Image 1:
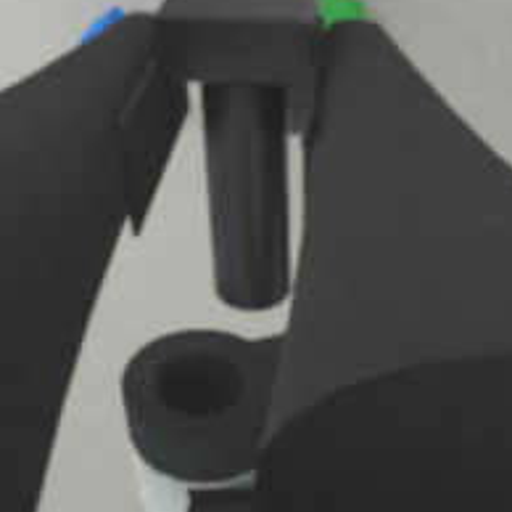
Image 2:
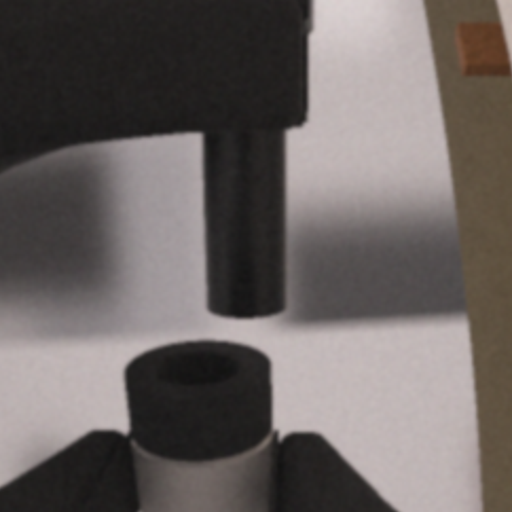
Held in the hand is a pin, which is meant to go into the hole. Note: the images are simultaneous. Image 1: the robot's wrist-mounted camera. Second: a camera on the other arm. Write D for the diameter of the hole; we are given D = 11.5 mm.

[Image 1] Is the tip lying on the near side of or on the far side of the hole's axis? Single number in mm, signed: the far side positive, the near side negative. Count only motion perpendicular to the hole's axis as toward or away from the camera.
+7
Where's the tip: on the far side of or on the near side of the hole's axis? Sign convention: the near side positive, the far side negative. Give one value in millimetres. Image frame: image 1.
-7
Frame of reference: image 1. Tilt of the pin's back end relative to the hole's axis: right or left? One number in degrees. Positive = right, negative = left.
-1
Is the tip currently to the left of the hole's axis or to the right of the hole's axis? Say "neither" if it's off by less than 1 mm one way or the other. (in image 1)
Right
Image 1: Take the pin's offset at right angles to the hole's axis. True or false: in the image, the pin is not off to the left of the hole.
True
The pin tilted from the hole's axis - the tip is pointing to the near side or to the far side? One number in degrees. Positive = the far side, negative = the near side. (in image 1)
-1
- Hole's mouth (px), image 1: (200, 381)
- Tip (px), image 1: (252, 286)
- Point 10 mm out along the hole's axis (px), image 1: (196, 327)
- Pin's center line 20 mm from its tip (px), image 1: (246, 156)
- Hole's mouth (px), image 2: (197, 366)
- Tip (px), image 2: (246, 306)
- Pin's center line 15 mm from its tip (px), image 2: (244, 184)
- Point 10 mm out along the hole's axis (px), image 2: (193, 297)
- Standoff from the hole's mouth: 11 mm
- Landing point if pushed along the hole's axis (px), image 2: (249, 386)
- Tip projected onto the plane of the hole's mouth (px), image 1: (254, 344)
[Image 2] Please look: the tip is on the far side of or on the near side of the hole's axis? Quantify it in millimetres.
7 mm to the near side
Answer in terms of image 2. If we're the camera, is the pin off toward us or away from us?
toward us
